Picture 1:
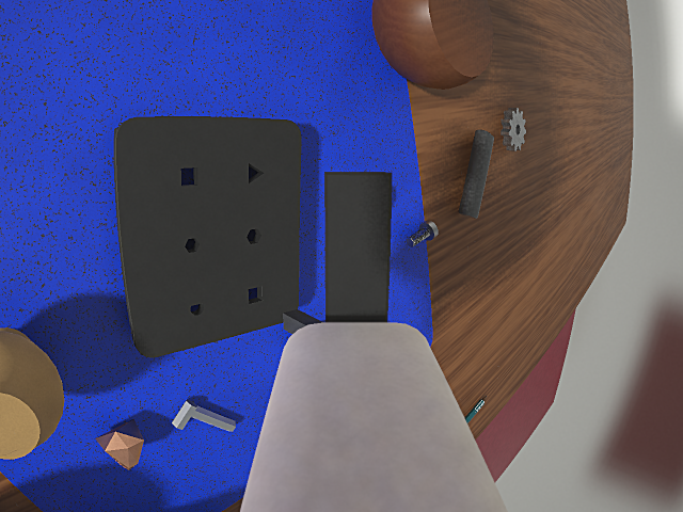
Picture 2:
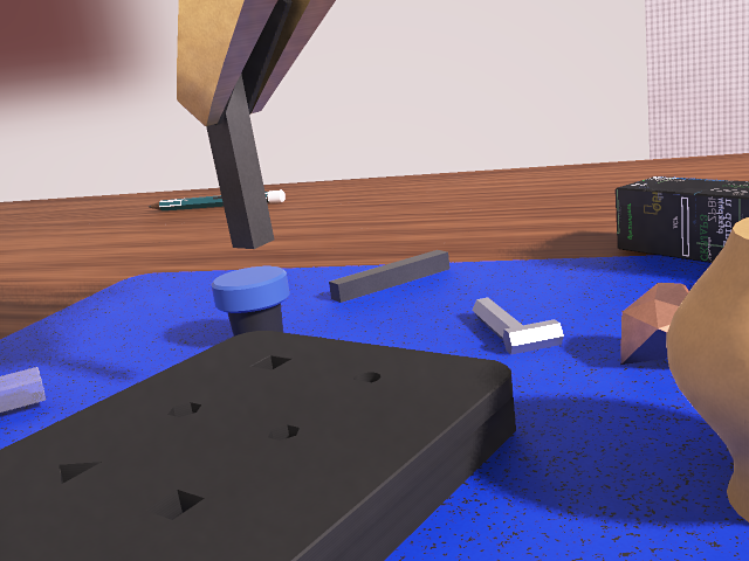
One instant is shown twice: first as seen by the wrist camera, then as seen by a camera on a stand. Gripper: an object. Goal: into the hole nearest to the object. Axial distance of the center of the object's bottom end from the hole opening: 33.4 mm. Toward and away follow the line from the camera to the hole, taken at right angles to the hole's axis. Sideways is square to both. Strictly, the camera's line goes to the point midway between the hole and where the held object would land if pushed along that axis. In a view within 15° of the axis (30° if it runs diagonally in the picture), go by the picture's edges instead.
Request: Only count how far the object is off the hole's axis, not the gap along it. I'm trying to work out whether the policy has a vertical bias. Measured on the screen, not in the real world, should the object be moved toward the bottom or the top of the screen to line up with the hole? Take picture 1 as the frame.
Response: Top

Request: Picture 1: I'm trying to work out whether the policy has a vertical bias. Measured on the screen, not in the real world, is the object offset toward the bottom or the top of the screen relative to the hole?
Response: Bottom

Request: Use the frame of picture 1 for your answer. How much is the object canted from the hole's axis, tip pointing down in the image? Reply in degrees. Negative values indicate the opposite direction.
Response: 2

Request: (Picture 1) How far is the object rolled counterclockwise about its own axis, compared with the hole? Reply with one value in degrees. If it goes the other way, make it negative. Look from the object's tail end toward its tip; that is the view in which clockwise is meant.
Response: 0

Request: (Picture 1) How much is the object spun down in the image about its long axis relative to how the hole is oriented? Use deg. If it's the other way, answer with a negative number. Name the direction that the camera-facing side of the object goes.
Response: 0

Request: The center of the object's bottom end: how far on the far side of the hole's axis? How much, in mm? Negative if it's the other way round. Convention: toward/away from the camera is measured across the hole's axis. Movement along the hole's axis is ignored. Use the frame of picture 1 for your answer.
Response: -0.2
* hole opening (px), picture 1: (255, 295)
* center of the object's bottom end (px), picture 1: (290, 319)
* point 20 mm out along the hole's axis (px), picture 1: (275, 307)
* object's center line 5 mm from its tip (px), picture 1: (296, 322)
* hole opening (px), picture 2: (271, 362)
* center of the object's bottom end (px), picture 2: (253, 243)
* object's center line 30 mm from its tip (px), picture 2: (229, 129)
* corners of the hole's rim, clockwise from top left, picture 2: (250, 366), (270, 355), (291, 358), (272, 369)
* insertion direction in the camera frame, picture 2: [0.13, 0.95, 0.28]
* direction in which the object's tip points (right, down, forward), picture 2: [0.15, 0.93, 0.33]
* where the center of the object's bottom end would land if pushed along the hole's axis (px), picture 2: (274, 361)
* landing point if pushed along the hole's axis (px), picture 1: (254, 296)
